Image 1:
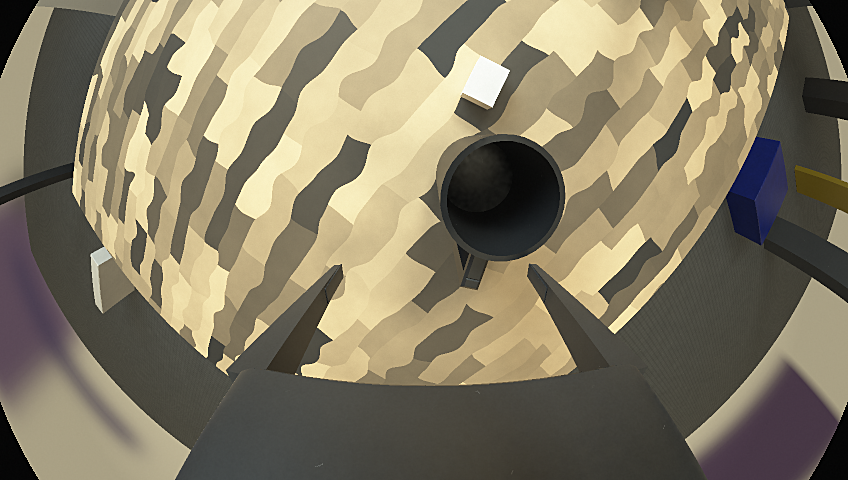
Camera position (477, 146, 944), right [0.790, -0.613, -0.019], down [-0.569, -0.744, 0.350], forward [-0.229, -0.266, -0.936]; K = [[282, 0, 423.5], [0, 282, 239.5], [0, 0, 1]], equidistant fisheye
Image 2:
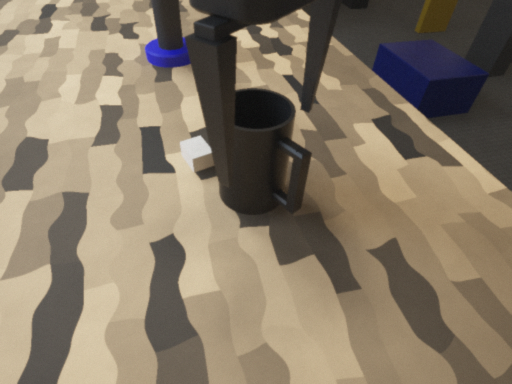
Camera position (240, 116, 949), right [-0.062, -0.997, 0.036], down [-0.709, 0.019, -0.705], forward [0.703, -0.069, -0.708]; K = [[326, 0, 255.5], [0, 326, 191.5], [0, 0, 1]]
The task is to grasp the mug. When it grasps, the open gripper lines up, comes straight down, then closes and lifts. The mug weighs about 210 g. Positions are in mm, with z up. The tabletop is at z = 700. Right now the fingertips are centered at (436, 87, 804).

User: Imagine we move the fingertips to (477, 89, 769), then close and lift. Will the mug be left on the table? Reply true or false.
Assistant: false
